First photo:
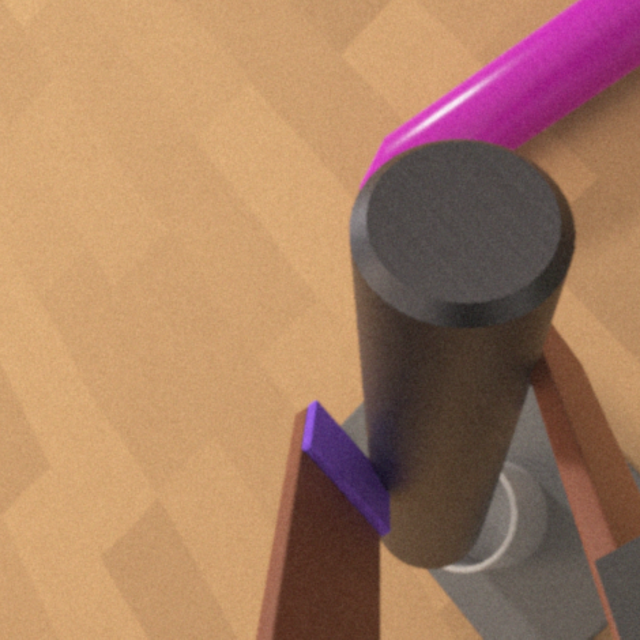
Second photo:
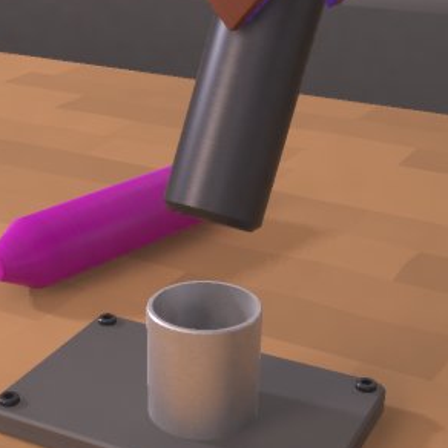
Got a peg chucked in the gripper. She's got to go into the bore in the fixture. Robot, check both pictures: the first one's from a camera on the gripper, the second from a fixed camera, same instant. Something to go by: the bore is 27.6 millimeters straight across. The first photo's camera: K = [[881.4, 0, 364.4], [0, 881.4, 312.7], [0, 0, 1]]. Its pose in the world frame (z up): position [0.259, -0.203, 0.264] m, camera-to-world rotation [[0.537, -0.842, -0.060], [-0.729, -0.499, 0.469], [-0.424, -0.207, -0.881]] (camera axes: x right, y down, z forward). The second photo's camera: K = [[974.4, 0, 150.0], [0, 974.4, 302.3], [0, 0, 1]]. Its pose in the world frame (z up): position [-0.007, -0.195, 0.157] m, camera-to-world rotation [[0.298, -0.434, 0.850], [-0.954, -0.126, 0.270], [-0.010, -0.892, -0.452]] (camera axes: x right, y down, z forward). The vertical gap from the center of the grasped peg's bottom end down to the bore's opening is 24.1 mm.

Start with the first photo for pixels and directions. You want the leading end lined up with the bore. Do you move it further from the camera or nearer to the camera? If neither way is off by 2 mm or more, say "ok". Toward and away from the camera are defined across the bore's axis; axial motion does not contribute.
ok
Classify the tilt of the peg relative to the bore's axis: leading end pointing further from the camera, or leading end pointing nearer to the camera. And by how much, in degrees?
further, 22.9°
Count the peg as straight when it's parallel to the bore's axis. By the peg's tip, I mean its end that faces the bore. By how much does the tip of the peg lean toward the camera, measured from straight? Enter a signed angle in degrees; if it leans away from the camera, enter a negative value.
-22.9°
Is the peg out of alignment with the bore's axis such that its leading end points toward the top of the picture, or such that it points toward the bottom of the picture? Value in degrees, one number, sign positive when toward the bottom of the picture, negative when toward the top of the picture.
15.3
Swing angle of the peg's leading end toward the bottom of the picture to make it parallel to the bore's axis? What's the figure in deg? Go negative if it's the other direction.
-15.3
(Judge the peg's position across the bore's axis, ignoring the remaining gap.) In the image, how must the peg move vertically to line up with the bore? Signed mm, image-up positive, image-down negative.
+1.0 mm
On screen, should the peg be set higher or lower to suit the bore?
higher
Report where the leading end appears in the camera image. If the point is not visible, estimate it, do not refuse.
(428, 515)
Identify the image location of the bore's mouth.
(459, 512)
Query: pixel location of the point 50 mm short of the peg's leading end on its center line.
(436, 443)
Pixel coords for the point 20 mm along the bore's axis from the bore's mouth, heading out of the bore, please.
(432, 511)
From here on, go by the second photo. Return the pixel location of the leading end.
(209, 221)
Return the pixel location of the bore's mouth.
(204, 305)
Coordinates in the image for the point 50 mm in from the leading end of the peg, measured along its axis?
(264, 25)
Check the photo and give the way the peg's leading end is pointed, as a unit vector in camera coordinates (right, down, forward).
[-0.27, 0.96, 0.08]
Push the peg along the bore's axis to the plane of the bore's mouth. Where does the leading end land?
(208, 306)
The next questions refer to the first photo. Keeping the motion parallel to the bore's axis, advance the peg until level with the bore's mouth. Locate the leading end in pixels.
(461, 516)
